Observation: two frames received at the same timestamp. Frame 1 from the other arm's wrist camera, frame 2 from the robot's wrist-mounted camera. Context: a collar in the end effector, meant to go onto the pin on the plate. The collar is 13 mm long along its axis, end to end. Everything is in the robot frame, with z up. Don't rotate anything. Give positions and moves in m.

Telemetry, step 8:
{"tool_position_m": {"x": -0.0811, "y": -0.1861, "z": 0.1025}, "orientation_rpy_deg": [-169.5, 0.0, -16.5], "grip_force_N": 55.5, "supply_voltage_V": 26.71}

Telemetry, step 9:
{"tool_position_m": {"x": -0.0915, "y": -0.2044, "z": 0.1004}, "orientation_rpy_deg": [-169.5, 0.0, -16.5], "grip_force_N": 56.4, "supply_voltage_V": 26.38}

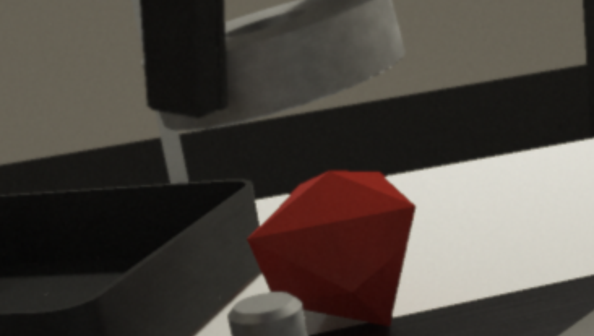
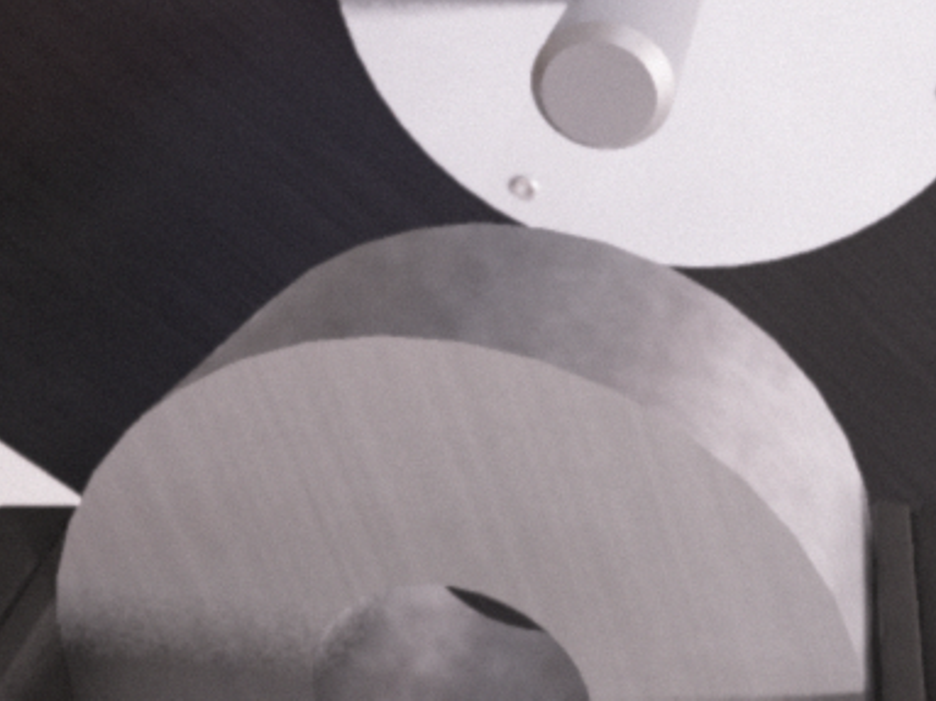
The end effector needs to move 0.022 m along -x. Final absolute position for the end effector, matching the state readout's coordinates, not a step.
{"x": -0.1135, "y": -0.2044, "z": 0.1004}
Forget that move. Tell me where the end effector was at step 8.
{"x": -0.0811, "y": -0.1861, "z": 0.1025}
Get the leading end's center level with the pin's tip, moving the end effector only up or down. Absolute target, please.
{"x": -0.0915, "y": -0.2044, "z": 0.0543}
